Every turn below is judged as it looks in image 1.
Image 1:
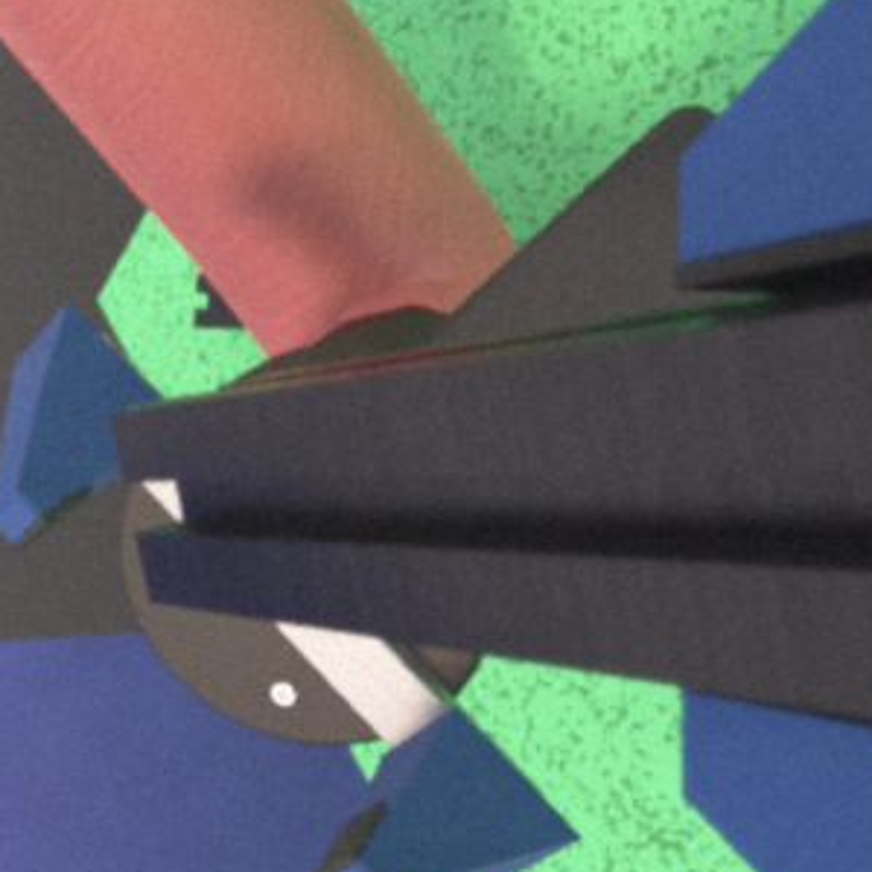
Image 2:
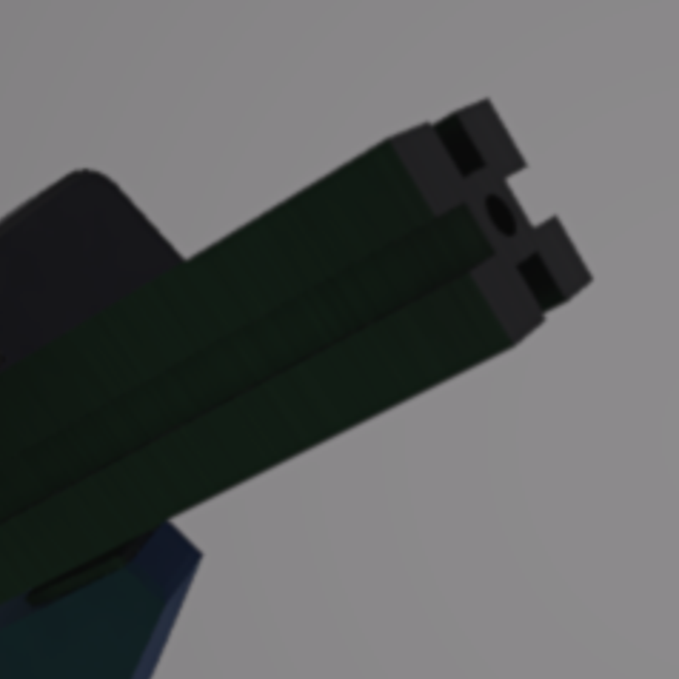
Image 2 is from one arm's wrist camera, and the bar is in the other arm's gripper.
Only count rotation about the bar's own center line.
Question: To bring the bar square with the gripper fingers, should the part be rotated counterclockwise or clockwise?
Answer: clockwise
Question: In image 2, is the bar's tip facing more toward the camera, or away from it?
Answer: toward
